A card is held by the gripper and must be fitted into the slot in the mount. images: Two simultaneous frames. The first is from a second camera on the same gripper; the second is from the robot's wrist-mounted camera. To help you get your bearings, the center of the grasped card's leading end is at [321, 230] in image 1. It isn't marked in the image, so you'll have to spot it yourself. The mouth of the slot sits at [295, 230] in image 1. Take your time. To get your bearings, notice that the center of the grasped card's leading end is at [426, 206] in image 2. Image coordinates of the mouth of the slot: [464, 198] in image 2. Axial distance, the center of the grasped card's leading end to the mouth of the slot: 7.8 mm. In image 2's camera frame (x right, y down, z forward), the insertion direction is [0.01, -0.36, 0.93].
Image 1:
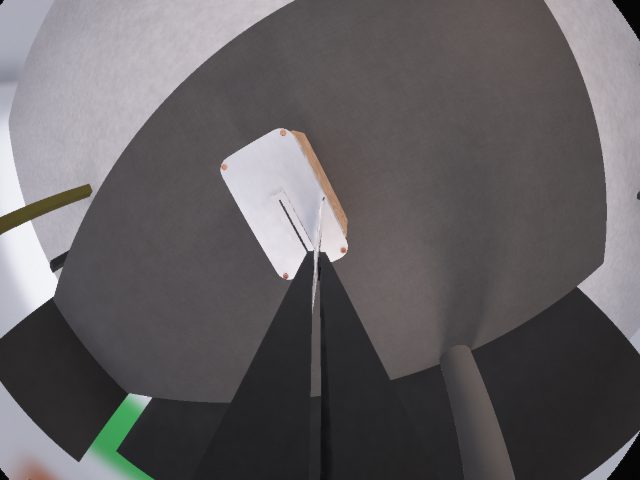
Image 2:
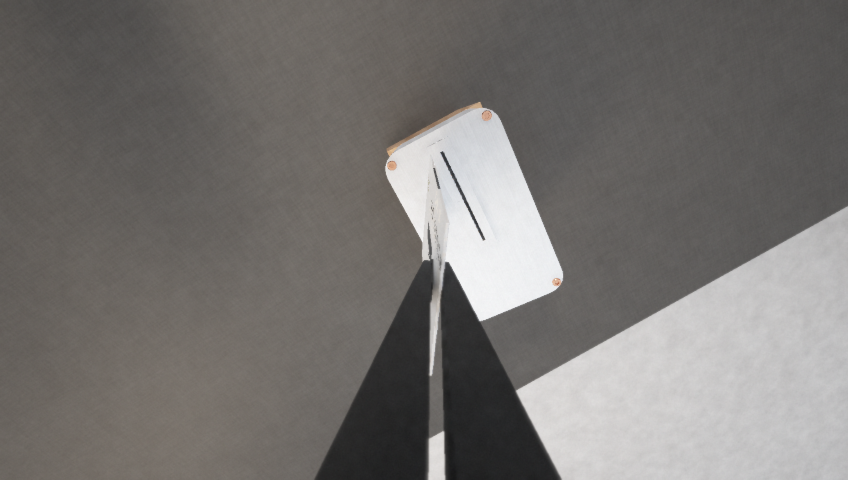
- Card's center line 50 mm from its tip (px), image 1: [318, 248]
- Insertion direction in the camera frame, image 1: [0.04, -0.31, 0.95]
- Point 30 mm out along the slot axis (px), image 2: [470, 214]
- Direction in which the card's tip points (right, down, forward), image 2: [-0.03, -0.43, 0.90]
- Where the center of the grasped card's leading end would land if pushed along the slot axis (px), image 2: [426, 203]
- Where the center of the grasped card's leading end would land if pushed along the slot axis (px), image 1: [321, 227]

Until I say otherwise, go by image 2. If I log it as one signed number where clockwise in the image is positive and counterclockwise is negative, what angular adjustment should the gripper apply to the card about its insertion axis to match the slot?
-31°

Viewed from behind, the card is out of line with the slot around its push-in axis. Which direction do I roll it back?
Counterclockwise

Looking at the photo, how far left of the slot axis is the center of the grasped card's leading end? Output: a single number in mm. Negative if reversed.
20.2

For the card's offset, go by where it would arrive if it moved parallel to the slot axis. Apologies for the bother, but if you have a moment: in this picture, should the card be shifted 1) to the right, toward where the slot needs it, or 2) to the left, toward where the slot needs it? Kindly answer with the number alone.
1

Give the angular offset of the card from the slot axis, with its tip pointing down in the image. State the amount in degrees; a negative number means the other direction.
-5

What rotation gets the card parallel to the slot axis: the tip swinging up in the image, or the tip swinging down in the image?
Down

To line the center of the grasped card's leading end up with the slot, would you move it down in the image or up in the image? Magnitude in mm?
Up, 2.8 mm

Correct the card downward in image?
No

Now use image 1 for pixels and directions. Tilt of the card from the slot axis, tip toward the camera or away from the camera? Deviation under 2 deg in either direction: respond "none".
Away
